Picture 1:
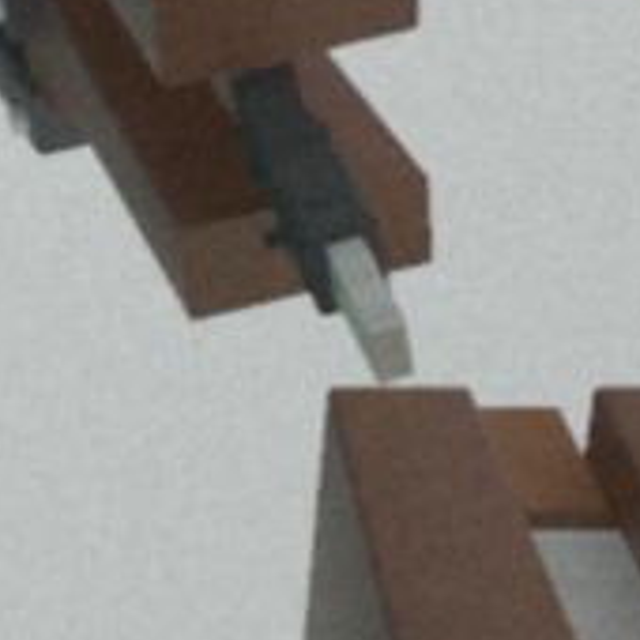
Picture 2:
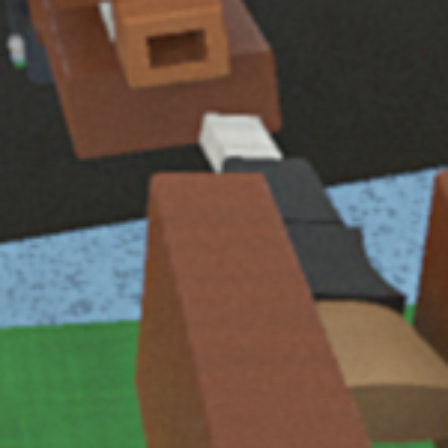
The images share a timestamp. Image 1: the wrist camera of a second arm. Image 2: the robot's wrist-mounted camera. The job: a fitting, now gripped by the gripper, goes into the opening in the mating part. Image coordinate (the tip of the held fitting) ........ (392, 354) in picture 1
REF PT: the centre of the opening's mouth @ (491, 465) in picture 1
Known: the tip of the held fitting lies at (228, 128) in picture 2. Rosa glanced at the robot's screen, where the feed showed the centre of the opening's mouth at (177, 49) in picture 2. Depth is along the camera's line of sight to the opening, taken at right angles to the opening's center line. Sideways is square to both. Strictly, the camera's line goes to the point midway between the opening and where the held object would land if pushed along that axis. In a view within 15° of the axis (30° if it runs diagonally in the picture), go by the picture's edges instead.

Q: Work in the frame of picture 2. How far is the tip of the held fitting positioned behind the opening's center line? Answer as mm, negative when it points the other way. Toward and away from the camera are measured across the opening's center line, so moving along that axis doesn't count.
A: 5.8
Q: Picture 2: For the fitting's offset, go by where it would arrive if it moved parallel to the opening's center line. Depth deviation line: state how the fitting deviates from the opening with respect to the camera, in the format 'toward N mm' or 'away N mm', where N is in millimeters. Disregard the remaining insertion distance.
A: away 5.8 mm
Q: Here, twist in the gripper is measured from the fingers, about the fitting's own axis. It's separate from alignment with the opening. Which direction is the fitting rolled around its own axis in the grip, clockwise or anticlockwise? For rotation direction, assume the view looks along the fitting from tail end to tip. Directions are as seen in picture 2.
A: Clockwise
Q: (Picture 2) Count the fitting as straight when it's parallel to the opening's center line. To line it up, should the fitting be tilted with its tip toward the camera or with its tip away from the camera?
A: Tilt it 8.6° with its tip away from the camera.
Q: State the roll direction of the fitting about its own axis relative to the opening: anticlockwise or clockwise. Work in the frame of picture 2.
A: Clockwise
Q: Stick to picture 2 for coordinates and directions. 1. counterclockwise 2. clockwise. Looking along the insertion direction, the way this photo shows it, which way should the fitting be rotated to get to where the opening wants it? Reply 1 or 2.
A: 1
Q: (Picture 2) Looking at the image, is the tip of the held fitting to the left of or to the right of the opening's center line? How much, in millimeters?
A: Right, 1.2 mm
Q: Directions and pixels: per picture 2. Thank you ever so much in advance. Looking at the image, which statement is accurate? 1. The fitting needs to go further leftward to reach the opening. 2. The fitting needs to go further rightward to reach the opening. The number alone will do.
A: 1
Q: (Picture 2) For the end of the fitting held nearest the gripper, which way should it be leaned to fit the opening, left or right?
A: left
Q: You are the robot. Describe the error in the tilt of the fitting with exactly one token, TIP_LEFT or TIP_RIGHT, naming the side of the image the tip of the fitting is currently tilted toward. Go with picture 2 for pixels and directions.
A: TIP_LEFT
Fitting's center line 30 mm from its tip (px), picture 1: (267, 113)
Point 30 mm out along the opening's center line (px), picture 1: (389, 222)
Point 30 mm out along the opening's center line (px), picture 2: (243, 190)
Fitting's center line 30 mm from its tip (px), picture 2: (343, 328)
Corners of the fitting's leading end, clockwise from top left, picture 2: (204, 114), (256, 116), (251, 142), (199, 139)
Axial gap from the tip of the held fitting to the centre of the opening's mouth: 8.6 mm
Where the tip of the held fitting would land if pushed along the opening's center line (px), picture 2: (210, 91)
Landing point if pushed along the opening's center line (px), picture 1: (422, 431)
